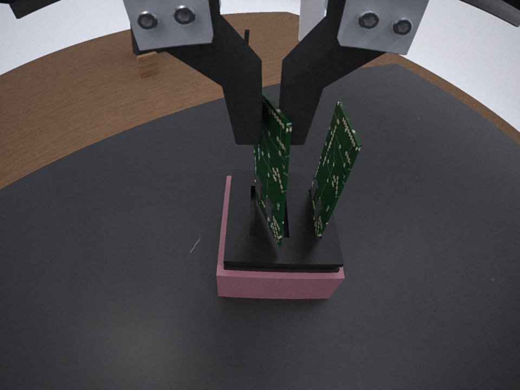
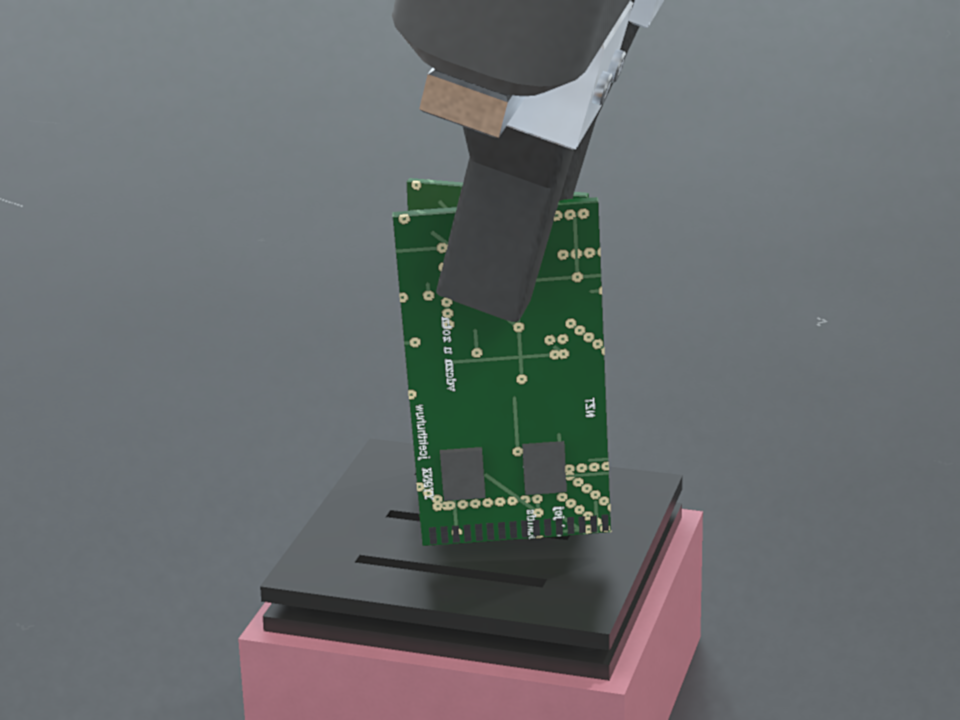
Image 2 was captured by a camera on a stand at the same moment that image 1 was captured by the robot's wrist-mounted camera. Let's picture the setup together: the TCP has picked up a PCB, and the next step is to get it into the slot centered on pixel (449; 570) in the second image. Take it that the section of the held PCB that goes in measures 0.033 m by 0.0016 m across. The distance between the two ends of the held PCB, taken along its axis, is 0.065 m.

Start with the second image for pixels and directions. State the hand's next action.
Tilt the PCB's top 2 deg to the right and 6 deg further from the camera, pivoting on its leading end. Twist it 19 deg clockwise, as seen from its top. Shift the PCB 11.8 mm to the left and 3.6 mm nearer to the camera. Then push it straight in.
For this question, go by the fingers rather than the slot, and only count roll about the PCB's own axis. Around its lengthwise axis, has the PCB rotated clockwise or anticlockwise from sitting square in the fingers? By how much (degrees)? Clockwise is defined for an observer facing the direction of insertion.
Anticlockwise, 19 deg
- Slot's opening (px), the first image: x=253, y=209
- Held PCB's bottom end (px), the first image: x=267, y=220
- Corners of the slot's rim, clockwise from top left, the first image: x=250, y=185, x=256, y=185, x=255, y=236, x=249, y=235
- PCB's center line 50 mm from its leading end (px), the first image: x=268, y=135
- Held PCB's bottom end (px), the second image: x=516, y=537
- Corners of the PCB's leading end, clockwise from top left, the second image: x=422, y=541, x=610, y=527, x=611, y=533, x=422, y=546
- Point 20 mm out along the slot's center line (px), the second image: x=446, y=469
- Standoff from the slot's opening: 4.3 mm
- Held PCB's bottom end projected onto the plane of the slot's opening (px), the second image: x=517, y=558
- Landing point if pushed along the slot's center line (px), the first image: x=266, y=225
